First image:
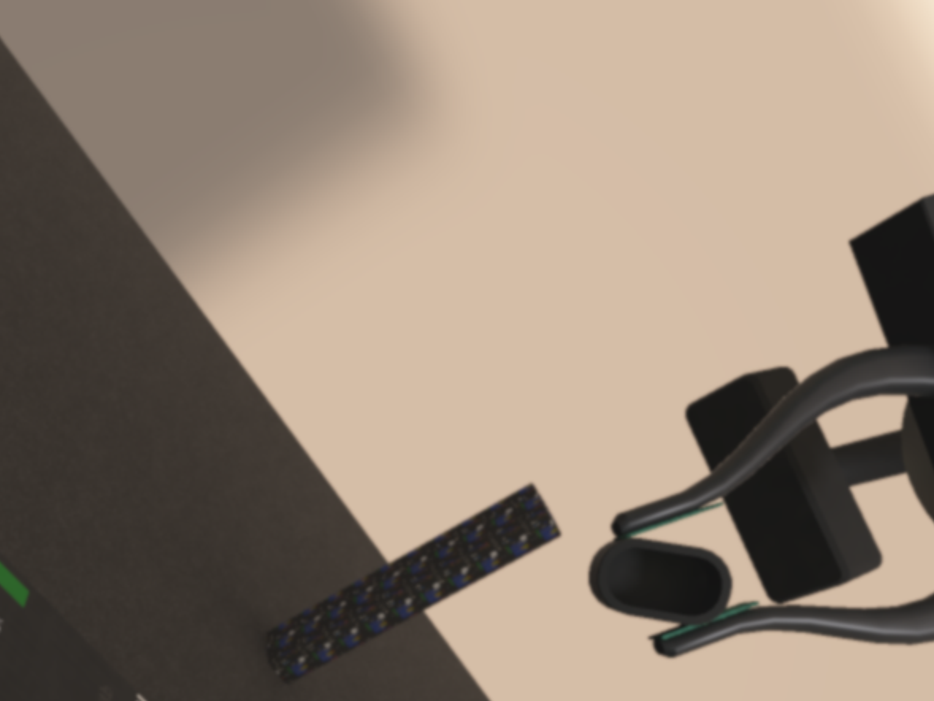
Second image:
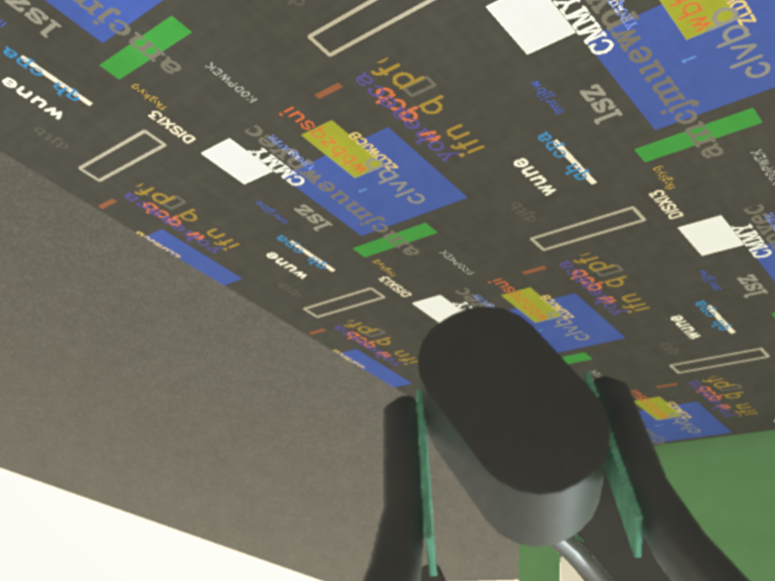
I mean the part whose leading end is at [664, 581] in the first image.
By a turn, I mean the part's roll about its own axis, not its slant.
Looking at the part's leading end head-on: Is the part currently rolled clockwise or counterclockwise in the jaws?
clockwise
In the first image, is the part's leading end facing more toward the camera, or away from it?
toward
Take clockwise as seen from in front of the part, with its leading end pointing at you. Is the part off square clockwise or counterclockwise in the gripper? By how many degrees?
clockwise, 29 degrees
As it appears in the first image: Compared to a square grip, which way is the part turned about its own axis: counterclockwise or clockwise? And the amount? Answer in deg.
clockwise, 29 degrees
